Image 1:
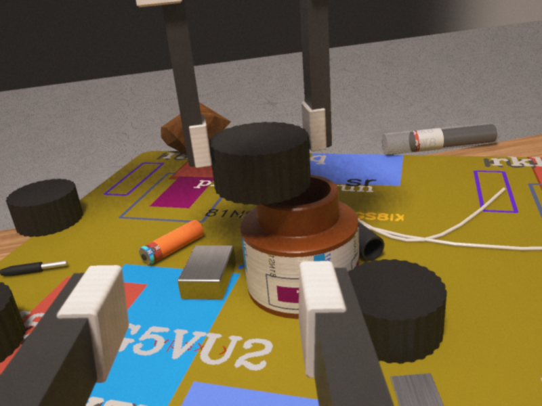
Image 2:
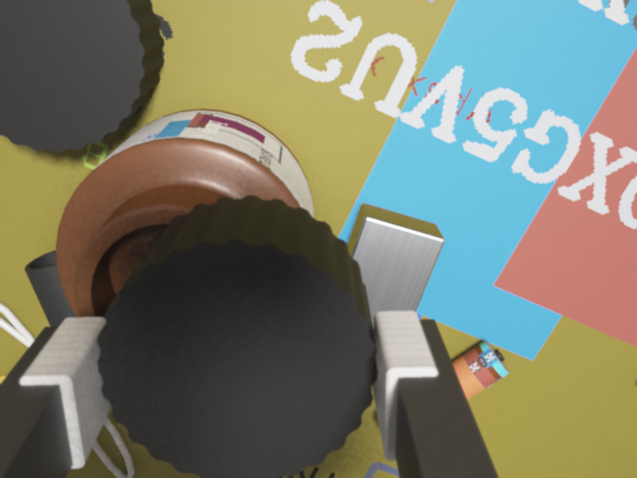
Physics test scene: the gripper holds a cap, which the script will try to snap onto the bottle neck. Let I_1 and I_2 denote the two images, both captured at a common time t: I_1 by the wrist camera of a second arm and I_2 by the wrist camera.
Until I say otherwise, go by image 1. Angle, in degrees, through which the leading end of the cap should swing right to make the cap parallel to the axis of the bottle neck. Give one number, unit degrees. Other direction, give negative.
+1
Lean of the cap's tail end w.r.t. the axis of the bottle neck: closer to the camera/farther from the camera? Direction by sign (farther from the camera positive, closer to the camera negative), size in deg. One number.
0
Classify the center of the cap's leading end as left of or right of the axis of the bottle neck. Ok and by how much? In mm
left, 19.4 mm
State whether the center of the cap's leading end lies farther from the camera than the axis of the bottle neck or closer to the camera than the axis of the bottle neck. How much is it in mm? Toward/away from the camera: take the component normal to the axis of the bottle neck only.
closer, 5.0 mm
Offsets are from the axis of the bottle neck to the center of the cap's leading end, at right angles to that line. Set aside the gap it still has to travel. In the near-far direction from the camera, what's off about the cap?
It's too near the camera.
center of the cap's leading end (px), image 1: [262, 183]
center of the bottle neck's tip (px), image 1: [296, 190]
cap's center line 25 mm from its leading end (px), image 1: [259, 142]
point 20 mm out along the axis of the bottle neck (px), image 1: [294, 158]
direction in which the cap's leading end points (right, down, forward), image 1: [0.07, 0.89, 0.44]
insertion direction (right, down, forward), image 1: [0.08, 0.89, 0.44]
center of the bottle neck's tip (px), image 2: [173, 300]
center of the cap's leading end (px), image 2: [250, 307]
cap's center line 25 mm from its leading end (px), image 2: [239, 362]
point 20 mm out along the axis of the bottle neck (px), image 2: [156, 340]
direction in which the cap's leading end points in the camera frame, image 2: [-0.01, -0.35, 0.94]
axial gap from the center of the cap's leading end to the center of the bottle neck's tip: 8.5 mm
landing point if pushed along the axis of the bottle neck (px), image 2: [252, 291]
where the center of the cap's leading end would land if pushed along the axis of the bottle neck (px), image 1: [264, 196]
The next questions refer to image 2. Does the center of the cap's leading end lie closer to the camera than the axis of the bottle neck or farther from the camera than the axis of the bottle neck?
closer
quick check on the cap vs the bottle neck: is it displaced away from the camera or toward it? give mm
toward the camera, 8.0 mm
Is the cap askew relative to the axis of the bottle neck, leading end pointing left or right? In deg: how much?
right, 1°
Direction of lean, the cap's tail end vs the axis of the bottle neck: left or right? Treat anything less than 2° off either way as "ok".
ok
